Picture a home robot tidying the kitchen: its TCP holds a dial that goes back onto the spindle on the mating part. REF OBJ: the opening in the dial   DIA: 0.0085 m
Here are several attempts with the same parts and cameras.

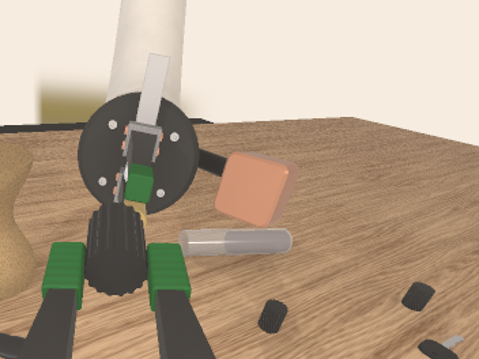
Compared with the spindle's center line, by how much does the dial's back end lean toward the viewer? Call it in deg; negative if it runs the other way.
-12

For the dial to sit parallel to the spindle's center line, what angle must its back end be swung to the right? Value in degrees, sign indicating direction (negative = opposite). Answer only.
-5

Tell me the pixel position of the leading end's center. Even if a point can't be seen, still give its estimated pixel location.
(115, 225)

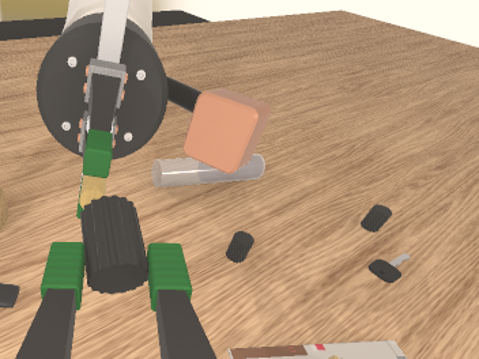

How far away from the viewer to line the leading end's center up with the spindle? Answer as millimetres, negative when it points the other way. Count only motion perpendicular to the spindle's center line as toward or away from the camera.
-0.2

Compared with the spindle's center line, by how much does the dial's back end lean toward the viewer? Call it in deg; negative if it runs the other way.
-17

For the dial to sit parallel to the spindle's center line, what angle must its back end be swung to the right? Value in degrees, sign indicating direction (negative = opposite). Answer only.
-9

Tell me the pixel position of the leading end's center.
(108, 214)

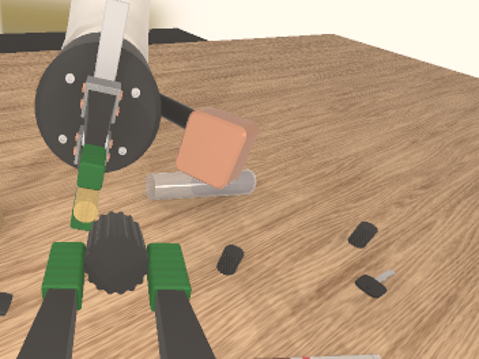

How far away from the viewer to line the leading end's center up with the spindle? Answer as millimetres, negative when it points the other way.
-3.3

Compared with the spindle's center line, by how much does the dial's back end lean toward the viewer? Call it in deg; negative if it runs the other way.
16

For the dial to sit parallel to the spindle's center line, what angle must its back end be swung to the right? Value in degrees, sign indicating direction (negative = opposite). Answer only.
1

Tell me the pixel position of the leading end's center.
(115, 236)
